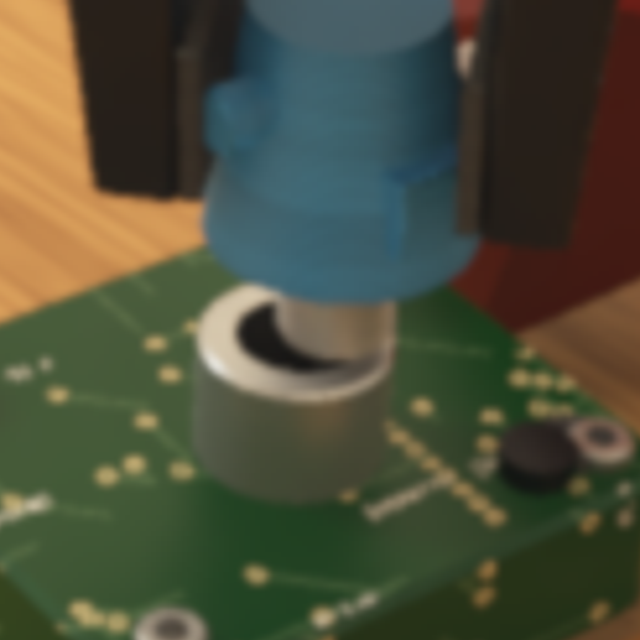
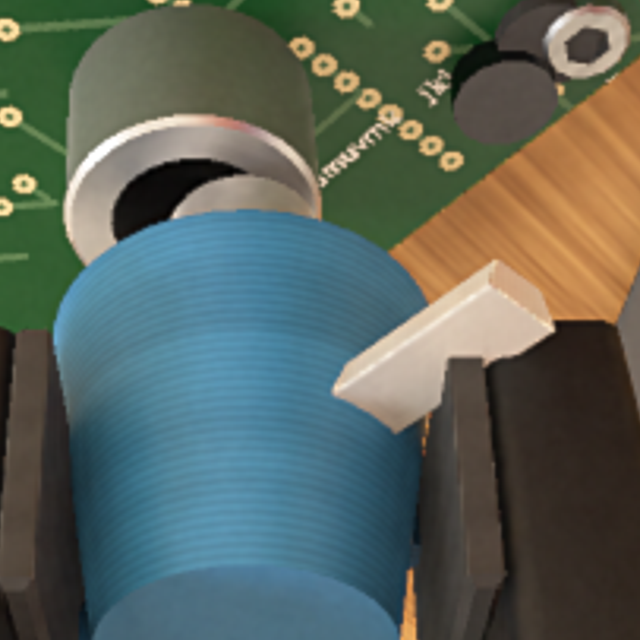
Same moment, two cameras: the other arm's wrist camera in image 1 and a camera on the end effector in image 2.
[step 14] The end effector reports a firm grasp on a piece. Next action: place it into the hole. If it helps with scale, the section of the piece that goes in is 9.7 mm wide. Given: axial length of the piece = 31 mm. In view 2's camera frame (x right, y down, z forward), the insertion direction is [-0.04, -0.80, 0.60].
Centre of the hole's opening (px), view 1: (297, 335)
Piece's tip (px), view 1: (336, 326)
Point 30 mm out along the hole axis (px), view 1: (322, 24)
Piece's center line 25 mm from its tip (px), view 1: (347, 67)
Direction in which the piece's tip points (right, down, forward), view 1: [-0.04, 0.76, 0.65]
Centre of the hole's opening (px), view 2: (193, 222)
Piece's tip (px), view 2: (243, 231)
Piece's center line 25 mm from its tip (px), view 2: (245, 555)
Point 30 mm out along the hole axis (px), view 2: (206, 617)
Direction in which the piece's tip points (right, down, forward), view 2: [0.00, -0.80, 0.60]
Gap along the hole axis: 0.13 cm
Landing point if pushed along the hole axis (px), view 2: (243, 216)
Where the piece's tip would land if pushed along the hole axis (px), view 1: (335, 339)
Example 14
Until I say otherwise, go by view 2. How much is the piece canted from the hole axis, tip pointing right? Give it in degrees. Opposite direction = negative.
2.1
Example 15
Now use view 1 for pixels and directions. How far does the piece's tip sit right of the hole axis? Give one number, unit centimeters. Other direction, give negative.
0.32
